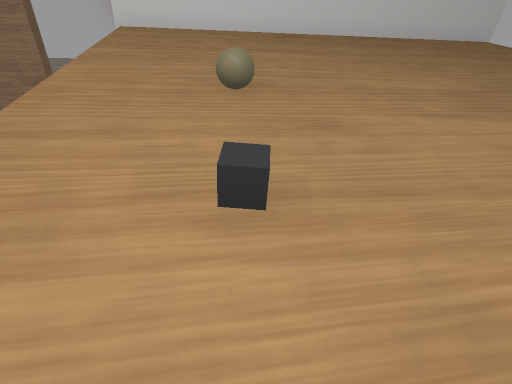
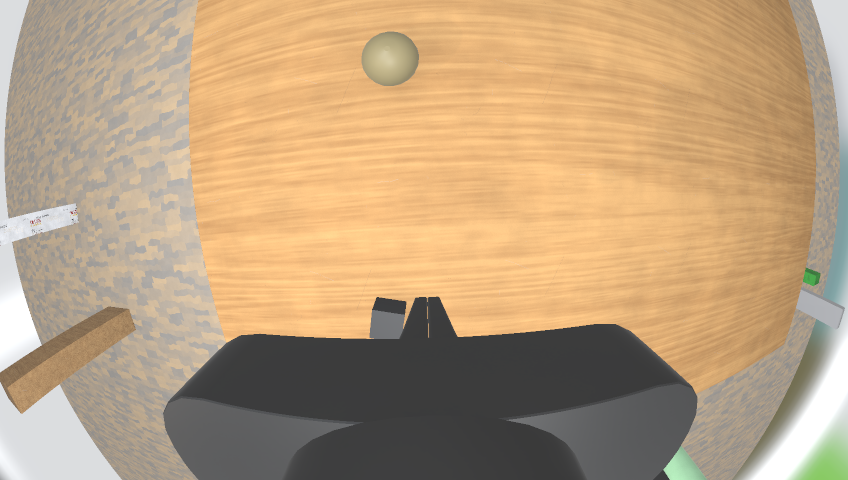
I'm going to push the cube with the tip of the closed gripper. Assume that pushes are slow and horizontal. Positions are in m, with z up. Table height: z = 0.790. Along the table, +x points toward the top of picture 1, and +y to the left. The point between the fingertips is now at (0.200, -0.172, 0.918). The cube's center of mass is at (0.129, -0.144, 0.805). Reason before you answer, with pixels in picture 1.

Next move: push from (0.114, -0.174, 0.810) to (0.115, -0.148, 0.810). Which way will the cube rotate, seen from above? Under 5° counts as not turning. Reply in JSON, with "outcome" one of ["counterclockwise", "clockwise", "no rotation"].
Center of mass: (244, 175)
Path: (295, 184) to (251, 181)
Looking along the push, its line passes 0.014 m left of the center of mass.
Pushing on the left turns it clockwise.
Answer: {"outcome": "clockwise"}
